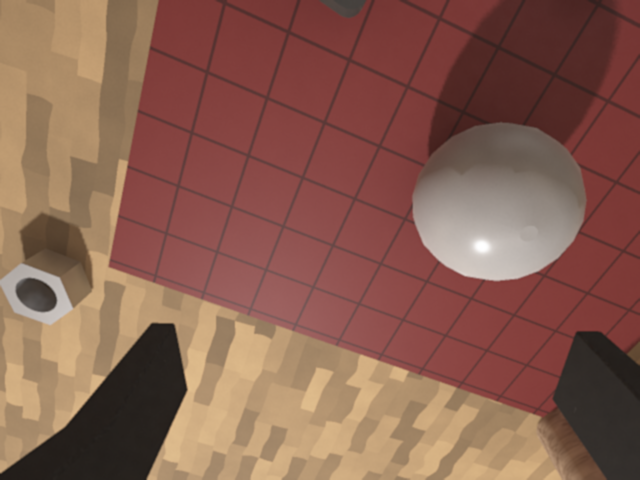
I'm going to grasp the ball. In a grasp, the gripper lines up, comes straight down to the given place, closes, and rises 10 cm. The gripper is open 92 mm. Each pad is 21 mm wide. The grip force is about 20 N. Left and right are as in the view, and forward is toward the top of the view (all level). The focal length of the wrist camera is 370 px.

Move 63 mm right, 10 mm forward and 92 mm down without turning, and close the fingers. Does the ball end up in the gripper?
Yes

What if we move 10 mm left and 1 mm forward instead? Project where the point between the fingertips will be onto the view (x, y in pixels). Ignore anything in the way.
(330, 358)
